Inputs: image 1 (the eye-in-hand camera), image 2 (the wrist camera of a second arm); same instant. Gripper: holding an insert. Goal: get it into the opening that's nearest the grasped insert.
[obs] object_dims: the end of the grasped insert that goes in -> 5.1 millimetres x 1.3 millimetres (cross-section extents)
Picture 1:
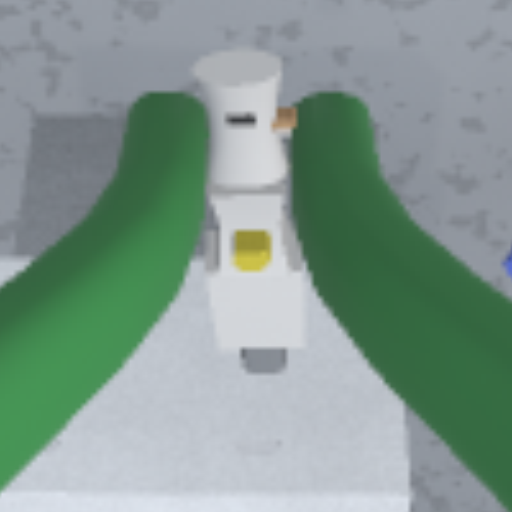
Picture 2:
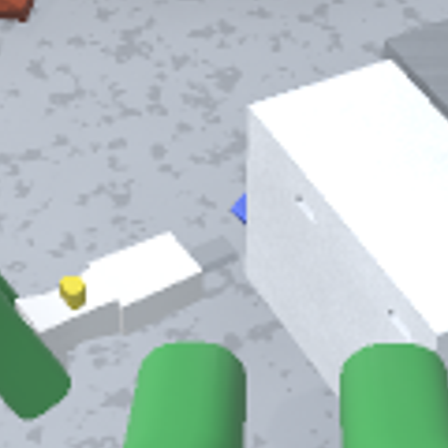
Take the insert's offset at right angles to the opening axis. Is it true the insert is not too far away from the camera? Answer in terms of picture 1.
No

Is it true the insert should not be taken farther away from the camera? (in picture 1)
Yes

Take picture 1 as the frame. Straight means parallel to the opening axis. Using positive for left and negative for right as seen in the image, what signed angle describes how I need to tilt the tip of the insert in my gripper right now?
4°

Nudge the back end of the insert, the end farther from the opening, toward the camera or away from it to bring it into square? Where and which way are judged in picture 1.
Toward the camera

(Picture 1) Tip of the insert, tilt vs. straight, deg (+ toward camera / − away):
2°

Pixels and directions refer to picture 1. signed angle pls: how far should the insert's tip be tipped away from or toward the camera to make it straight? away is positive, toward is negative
+2°
